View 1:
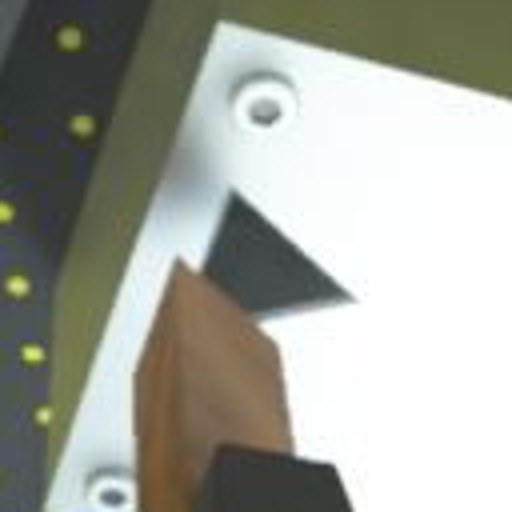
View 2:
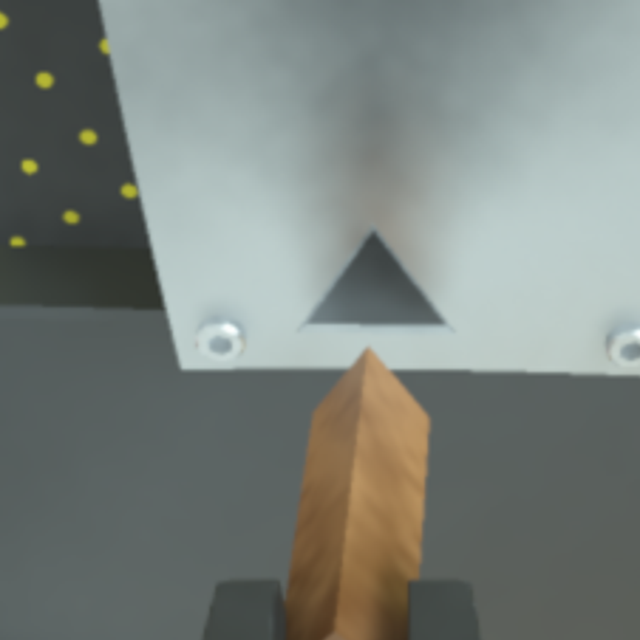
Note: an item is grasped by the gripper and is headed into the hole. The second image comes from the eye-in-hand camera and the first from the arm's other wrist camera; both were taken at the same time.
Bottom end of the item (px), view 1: [196, 324]
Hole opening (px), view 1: [255, 278]
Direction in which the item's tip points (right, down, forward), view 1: [-0.18, -0.44, 0.88]
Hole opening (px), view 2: [374, 299]
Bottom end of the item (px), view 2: [370, 392]
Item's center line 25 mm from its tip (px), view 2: [346, 605]
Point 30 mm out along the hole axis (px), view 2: [362, 537]
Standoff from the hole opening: 8 mm
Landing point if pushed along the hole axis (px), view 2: [373, 337]
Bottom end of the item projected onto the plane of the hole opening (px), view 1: [192, 261]
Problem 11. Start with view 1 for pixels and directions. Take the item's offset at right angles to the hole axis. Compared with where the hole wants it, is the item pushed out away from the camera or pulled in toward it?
Pulled in
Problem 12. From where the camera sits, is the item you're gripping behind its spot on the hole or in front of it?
In front
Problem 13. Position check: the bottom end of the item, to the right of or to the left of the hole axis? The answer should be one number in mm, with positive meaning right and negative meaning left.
-5
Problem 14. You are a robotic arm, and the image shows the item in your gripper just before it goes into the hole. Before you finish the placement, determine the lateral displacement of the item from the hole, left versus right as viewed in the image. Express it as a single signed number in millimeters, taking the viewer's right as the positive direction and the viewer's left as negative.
-5 mm
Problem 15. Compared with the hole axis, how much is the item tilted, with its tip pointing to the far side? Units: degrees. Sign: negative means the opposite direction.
+2.9
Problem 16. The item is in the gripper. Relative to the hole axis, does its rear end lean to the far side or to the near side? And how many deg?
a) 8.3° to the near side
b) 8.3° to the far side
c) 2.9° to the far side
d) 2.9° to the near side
d
